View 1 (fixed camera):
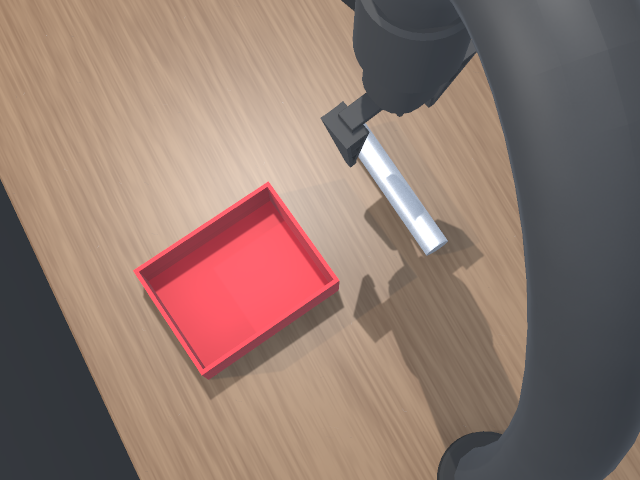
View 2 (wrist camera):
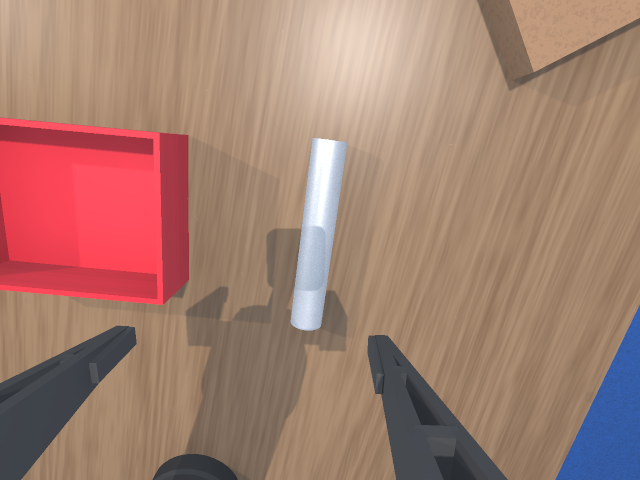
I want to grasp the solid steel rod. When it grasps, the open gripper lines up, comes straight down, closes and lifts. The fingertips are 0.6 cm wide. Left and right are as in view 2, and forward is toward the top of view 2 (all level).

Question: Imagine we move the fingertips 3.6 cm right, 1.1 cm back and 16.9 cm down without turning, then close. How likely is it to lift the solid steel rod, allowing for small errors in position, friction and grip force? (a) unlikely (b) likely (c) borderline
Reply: b

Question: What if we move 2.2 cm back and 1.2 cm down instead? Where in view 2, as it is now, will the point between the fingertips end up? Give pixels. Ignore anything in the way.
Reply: (261, 373)

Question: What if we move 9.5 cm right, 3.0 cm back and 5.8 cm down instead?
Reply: (466, 334)

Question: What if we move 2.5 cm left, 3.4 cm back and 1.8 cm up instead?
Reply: (163, 467)

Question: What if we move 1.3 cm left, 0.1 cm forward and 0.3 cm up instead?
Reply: (210, 338)
